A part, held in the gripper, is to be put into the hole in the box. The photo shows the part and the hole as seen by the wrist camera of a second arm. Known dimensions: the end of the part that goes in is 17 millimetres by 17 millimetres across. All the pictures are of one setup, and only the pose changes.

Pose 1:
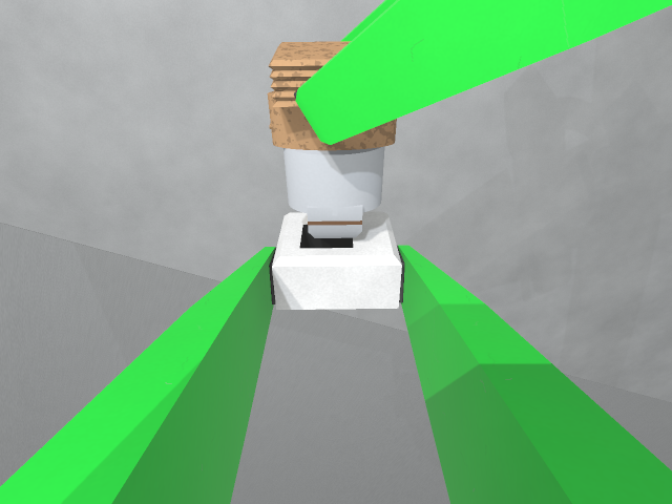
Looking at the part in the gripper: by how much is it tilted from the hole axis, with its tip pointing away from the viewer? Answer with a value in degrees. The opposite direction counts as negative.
+7.1
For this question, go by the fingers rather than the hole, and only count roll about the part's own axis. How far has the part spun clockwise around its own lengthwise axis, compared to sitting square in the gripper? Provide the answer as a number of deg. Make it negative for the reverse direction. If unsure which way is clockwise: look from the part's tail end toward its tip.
0.0
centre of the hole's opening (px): (326, 235)
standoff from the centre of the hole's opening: 0.0032 m

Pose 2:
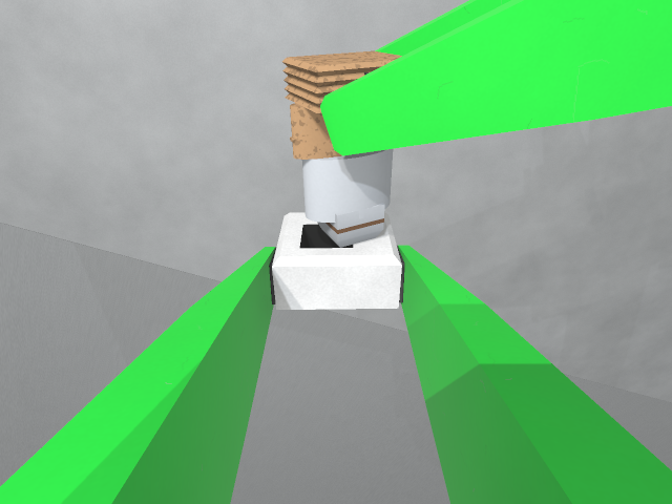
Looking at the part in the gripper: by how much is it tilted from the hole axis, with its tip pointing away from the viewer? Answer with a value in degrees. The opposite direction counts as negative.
+1.4
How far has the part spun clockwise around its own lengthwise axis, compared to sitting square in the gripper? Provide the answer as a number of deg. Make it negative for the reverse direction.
-26.5
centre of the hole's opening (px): (326, 235)
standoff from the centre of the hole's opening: 0.0004 m
